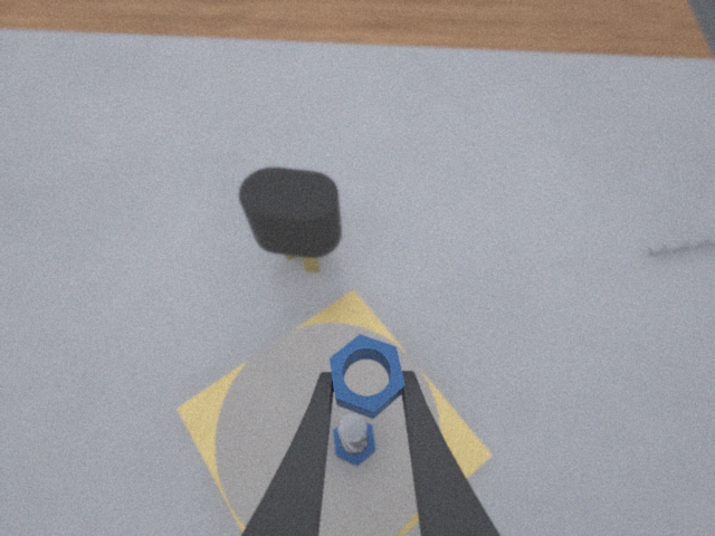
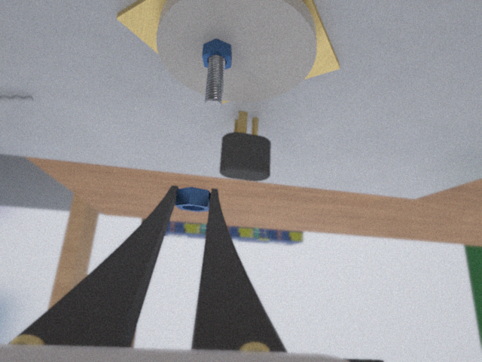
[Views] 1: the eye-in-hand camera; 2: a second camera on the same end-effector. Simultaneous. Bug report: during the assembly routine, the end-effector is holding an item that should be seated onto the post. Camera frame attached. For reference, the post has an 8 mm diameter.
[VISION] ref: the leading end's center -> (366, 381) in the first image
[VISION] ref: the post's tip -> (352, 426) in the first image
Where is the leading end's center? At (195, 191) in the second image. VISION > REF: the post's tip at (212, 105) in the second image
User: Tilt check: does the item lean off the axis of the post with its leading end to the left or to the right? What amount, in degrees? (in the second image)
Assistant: Right, 1°
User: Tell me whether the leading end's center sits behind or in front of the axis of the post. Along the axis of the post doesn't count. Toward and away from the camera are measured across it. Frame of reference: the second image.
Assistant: Behind
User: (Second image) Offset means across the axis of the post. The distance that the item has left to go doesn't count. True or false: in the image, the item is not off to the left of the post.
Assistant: False
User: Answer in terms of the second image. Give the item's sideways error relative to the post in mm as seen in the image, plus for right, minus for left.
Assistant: -3.9 mm
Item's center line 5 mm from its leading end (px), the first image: (366, 374)
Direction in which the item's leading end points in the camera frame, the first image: [0.01, 0.49, 0.87]
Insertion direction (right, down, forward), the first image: [0.02, 0.49, 0.87]
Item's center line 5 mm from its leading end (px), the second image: (193, 203)
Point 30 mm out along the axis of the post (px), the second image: (207, 170)
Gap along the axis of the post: 39.0 mm
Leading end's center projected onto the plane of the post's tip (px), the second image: (203, 106)
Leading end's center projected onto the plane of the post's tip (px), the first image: (366, 419)
